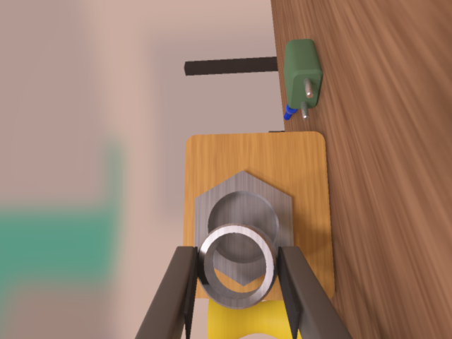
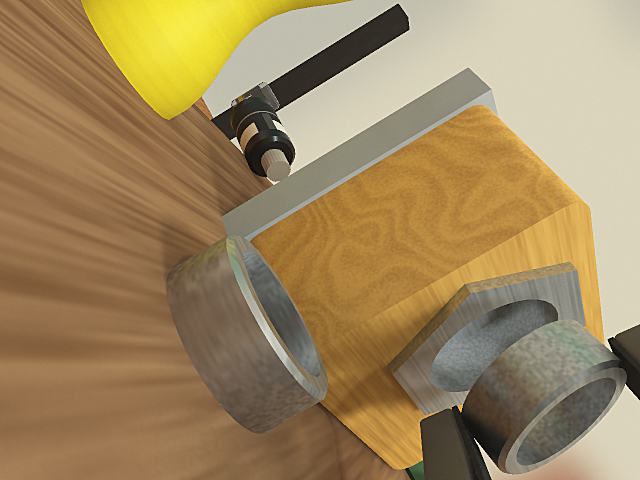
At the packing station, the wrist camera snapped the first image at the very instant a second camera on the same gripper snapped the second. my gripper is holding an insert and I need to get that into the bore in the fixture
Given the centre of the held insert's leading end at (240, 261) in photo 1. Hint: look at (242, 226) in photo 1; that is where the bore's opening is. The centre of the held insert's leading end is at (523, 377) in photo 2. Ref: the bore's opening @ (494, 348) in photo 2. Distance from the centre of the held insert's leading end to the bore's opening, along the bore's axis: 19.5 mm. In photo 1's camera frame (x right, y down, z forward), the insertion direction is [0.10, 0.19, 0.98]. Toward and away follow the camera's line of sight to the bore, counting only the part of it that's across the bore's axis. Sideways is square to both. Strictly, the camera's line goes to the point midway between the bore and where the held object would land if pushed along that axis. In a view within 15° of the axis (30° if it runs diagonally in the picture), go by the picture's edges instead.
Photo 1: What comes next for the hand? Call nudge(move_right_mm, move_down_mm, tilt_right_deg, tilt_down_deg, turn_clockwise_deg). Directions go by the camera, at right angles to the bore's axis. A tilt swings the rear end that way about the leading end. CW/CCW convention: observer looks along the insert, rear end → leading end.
nudge(0.5, -18.0, 9, 1, 0)

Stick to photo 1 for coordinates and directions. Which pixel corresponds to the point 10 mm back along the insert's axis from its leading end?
(236, 263)

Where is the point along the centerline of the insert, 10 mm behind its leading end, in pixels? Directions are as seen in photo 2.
(551, 406)

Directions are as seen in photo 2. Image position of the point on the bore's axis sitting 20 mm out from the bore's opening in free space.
(532, 404)

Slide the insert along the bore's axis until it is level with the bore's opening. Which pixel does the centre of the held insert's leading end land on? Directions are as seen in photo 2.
(484, 320)

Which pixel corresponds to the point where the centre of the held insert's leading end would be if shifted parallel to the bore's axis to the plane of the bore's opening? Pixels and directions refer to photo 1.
(242, 257)
